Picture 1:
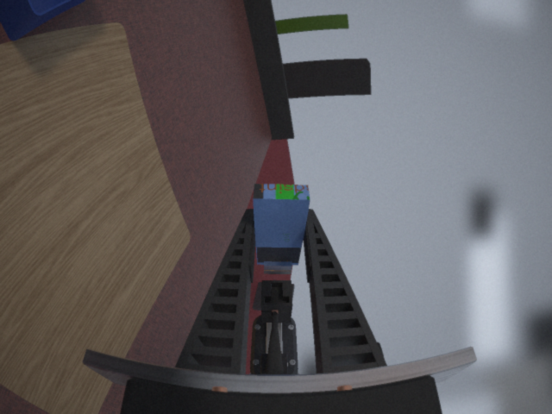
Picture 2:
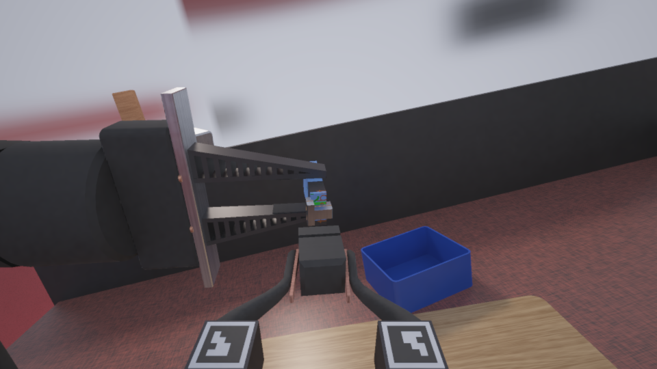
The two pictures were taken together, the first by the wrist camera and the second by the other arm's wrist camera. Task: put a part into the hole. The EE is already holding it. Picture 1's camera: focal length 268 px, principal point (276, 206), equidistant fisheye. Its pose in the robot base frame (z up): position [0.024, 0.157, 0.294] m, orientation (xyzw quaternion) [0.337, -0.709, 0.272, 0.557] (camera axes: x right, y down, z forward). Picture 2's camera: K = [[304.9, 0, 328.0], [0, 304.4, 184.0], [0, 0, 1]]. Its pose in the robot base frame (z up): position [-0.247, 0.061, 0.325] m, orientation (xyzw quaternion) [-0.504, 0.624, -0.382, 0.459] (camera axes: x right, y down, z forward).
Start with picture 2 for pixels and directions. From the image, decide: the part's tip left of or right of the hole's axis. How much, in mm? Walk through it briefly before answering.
Tip at (320, 214), hole at (318, 242)
Gap along the axis ≈ 25.6 mm
Pushed straight in, it lands at (323, 242)
Its miss has a component of 5.2 px right
Scale that way ≈ 2.07 px/mm
Offset = 5.2 / 2.07 = 2.5 mm
Answer: Right, 2.5 mm
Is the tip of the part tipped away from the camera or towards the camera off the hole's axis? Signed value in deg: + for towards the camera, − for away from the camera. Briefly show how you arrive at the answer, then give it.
Tip at (320, 214)
30 mm back along its center line: (313, 190)
If it were straight, that would be at (316, 190)
The difference has a component of 0.9 px towards the camera
At about 1.37 px/mm, that's 0.9 / 1.37 = 0.7 mm
Its rear end leans asin(0.7 / 30) = 1° that way, so its tip points away from the camera
Answer: -1
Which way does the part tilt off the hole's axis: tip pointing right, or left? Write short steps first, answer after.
Tip at (320, 214)
30 mm back along its center line: (313, 190)
If it were straight, that would be at (316, 190)
The difference has a component of 2.8 px left
At about 1.55 px/mm, that's 2.8 / 1.55 = 1.8 mm
Its rear end leans asin(1.8 / 30) = 3° that way, so its tip points right
Answer: Right
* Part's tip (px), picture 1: (277, 263)
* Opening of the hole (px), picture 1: (276, 292)
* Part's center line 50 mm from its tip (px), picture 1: (281, 194)
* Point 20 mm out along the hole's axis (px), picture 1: (277, 273)
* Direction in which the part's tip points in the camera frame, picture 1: [-0.03, 0.73, 0.68]
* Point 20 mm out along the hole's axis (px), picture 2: (316, 220)
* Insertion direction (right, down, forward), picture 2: [0.10, 0.43, -0.90]
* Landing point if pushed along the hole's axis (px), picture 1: (276, 289)
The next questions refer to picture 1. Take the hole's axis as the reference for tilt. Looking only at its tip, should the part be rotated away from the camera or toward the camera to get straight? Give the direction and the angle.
Toward the camera, 4°
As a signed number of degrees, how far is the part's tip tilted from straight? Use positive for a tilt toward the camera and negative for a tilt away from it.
-4°
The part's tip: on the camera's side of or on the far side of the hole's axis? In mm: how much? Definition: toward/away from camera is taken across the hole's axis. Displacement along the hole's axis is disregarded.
Far side, 2.5 mm
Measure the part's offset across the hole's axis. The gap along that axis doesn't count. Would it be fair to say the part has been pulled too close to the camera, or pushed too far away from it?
pushed
